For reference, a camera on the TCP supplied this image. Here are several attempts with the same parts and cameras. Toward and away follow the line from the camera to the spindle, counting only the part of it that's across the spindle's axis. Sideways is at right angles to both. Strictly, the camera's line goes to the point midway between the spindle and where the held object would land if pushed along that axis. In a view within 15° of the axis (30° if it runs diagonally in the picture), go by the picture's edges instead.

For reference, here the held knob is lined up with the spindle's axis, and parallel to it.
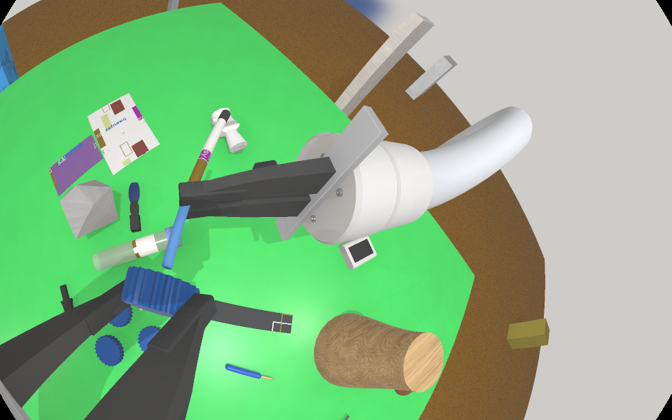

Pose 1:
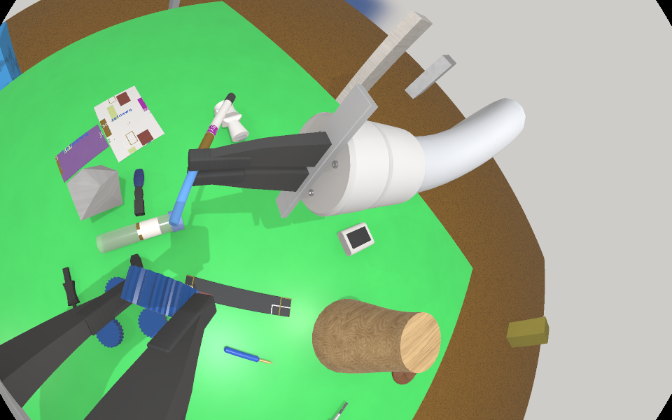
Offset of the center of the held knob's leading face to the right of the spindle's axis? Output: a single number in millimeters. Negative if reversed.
3.2
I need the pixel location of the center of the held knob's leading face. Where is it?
(164, 281)

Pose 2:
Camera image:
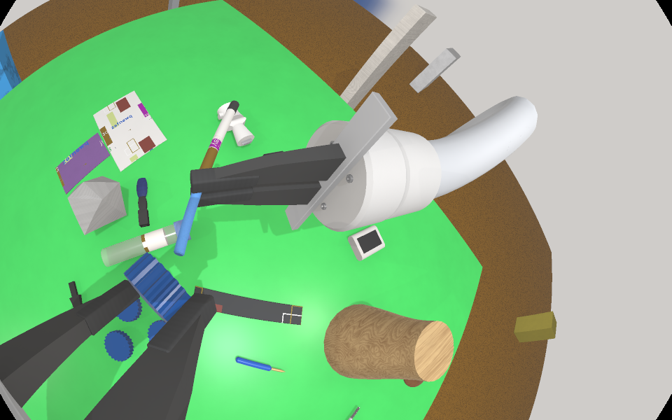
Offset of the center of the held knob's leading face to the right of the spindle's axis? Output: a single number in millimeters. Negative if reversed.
-0.7
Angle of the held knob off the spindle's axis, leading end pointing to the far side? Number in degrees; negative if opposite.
2
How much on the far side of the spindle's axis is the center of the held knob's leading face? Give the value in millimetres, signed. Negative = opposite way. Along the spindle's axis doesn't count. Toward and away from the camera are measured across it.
3.4
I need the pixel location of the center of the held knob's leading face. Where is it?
(170, 283)

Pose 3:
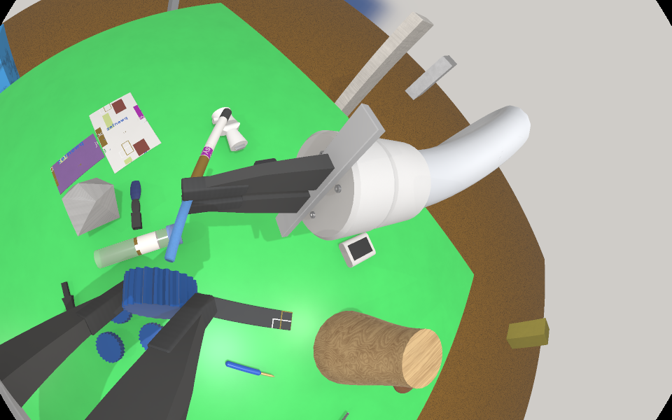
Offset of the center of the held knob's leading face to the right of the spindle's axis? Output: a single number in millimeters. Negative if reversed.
-1.7
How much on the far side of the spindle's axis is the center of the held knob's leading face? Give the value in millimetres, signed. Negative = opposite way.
-0.4
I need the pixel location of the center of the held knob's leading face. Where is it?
(160, 281)
